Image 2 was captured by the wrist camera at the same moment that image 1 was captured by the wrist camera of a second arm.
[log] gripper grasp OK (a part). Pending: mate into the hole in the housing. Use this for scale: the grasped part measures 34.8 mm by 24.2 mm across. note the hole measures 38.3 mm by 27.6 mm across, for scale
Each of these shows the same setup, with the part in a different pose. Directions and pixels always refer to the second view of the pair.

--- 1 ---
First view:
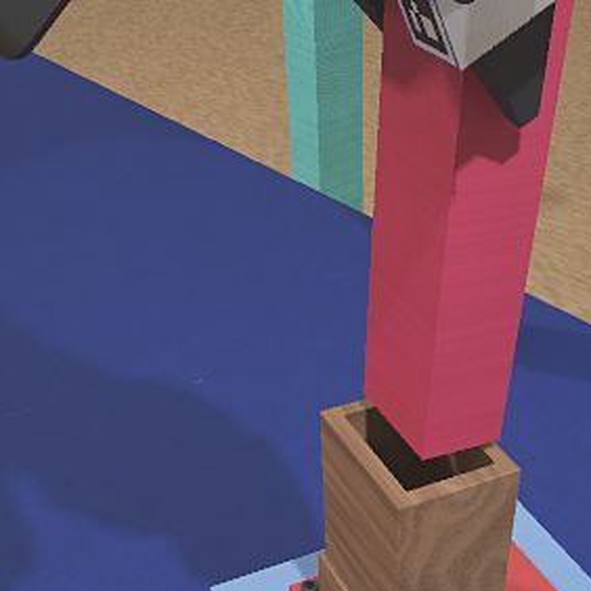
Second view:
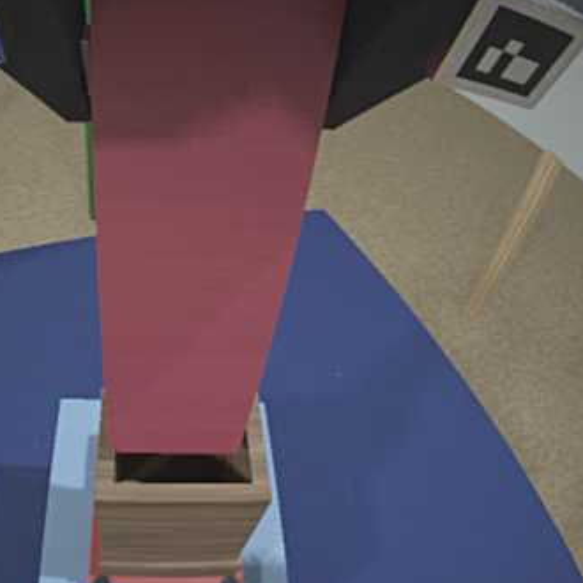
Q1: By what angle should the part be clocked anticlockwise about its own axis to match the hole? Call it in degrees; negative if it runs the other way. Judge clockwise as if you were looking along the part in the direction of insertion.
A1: 0
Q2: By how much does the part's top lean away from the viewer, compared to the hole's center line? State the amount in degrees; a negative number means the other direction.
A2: 3
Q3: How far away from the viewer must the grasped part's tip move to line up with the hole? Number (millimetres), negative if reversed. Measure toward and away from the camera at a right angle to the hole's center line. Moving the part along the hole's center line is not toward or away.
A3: -4.8
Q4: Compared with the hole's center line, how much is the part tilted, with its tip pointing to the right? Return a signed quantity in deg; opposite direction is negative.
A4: 0
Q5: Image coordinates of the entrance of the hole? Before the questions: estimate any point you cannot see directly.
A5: (182, 440)

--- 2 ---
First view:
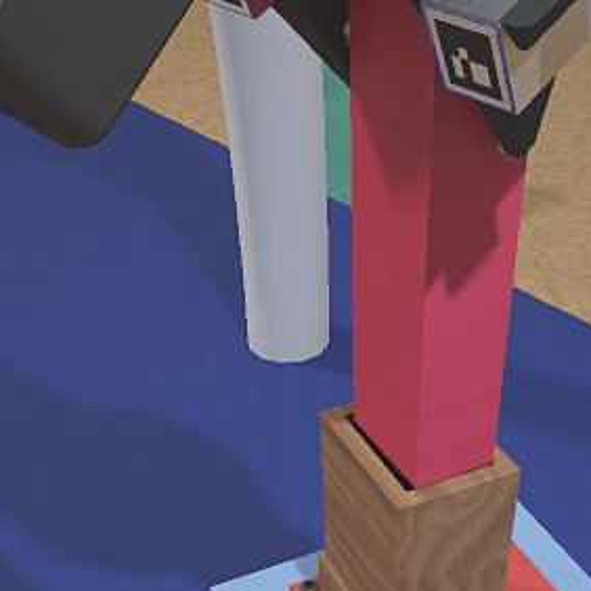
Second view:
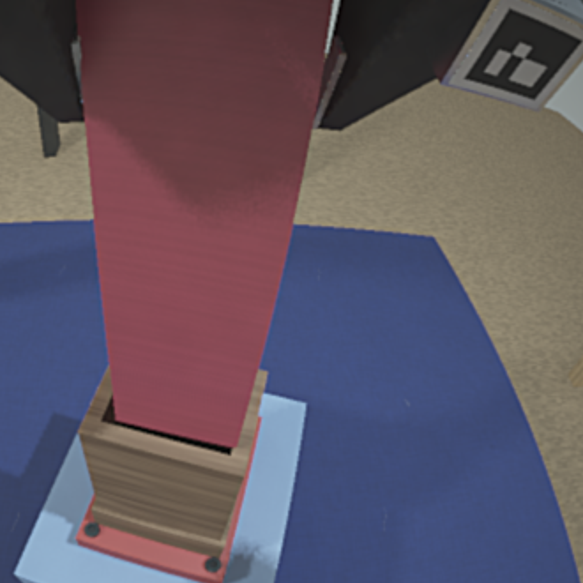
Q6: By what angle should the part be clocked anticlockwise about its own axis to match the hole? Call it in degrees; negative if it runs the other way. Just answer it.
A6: -2
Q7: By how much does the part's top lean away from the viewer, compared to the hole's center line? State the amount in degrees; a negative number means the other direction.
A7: 0
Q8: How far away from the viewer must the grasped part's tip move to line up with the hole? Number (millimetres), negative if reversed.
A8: 0.5
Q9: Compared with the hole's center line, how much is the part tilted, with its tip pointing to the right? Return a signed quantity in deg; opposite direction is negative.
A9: 0
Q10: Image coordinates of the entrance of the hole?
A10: (177, 400)
